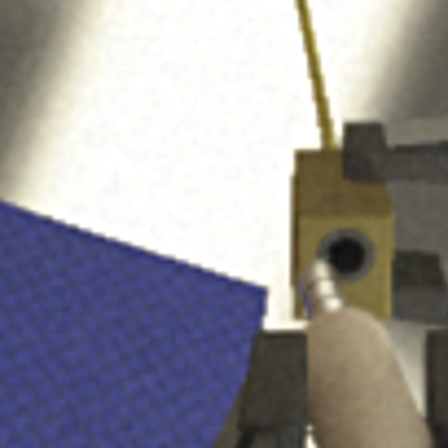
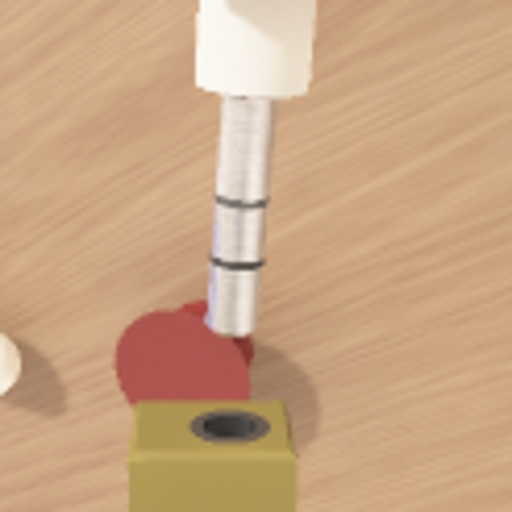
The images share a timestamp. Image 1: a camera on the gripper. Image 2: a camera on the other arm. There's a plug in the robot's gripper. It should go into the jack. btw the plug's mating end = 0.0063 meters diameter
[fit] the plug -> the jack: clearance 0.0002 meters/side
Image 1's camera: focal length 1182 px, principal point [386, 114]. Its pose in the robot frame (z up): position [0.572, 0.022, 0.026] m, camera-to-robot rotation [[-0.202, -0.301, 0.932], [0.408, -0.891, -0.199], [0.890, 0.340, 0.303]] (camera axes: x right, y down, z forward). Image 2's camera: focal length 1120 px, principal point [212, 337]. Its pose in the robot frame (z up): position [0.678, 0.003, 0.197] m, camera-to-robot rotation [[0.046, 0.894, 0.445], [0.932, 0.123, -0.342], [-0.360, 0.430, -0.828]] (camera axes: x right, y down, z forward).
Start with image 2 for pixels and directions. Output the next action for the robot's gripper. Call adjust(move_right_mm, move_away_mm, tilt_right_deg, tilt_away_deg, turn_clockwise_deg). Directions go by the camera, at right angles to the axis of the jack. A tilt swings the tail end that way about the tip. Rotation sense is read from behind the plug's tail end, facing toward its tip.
adjust(-0.2, -5.0, -4, 4, 0)

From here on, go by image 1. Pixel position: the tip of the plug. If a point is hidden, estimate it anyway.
[318, 279]

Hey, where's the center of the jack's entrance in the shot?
[346, 255]

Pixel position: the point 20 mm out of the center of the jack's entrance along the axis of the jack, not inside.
[353, 305]

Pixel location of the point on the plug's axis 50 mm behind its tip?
[363, 420]

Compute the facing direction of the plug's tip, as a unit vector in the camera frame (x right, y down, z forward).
[-0.16, -0.19, 0.97]

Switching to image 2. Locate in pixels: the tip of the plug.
[231, 330]

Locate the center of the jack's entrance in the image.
[229, 426]

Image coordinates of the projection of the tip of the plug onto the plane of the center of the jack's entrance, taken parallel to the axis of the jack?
[231, 410]

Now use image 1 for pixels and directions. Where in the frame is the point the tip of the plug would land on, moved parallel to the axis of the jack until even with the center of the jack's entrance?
[316, 253]

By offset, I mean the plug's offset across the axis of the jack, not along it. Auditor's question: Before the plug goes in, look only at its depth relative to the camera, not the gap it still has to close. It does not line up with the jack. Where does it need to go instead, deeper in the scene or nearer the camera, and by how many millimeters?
Deeper in the scene, 1 mm

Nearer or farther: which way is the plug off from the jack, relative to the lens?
Nearer

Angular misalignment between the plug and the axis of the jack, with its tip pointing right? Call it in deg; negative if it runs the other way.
-5

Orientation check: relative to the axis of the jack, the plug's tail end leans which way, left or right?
right
